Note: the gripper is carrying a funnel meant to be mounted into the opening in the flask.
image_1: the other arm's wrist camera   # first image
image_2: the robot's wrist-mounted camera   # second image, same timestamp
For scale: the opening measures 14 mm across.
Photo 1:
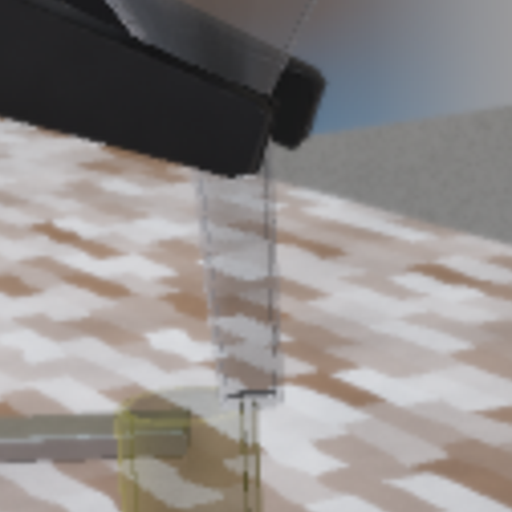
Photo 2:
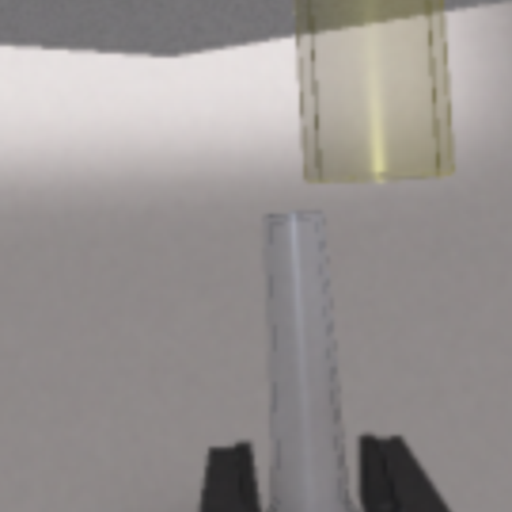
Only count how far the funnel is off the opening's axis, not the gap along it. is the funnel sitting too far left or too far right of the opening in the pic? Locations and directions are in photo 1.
too far right

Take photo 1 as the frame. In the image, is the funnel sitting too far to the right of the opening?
Yes

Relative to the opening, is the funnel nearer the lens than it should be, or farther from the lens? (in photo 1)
Nearer

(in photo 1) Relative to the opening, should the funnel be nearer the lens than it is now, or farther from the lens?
Farther

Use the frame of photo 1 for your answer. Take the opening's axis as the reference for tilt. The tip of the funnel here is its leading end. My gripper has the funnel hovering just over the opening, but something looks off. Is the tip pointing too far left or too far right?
Too far right.
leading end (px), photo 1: (251, 403)
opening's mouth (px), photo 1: (185, 404)
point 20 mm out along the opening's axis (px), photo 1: (175, 241)
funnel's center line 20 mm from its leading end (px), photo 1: (237, 230)
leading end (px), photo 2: (292, 214)
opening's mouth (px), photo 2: (379, 179)
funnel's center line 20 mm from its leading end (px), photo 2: (303, 380)
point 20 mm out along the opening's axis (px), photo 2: (387, 355)
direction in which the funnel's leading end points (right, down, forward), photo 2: [-0.06, -0.99, 0.09]
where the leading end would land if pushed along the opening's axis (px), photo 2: (291, 187)
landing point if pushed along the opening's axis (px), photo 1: (252, 430)

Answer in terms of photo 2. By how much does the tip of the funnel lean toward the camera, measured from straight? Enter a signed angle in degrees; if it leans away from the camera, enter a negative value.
-2.0°

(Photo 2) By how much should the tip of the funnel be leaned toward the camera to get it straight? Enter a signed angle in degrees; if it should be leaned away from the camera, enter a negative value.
2.0°
